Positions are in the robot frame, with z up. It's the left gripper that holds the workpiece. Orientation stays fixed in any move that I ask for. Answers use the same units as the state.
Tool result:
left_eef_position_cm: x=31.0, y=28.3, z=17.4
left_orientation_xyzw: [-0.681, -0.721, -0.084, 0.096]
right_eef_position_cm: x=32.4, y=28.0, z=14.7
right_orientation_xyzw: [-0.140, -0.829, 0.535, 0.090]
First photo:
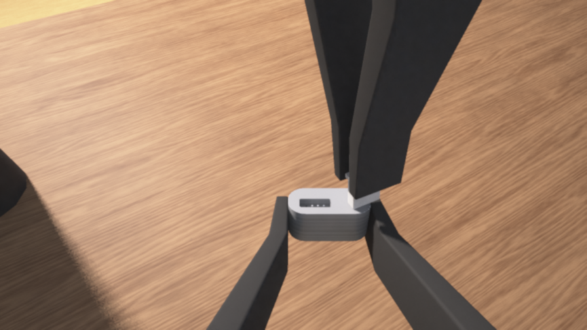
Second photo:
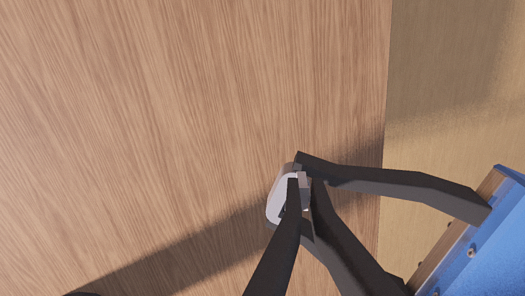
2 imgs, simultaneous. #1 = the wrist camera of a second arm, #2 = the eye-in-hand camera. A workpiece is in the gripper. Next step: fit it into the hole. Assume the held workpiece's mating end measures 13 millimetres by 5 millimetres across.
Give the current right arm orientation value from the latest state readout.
[-0.140, -0.829, 0.535, 0.090]
